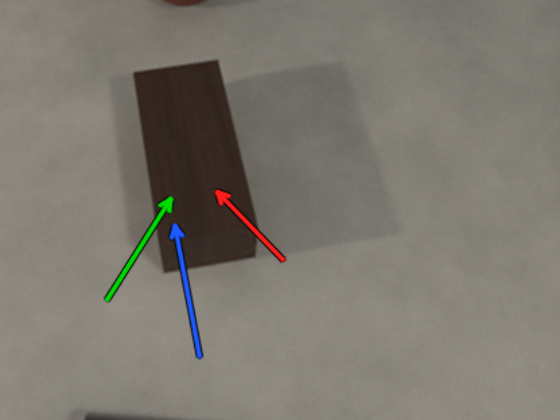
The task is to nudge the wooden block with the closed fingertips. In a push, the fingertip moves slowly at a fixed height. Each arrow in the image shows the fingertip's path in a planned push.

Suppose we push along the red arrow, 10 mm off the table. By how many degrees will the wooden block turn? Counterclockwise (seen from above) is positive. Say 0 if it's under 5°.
-19
